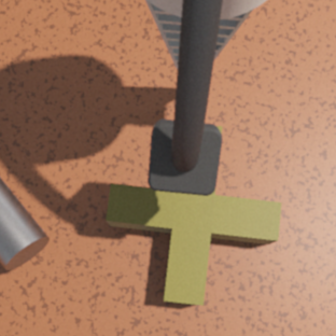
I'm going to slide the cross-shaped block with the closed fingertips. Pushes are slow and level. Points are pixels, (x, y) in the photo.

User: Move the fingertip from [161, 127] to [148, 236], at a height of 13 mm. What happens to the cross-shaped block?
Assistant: It slides, and turns counterclockwise by about 30° (seen from above).
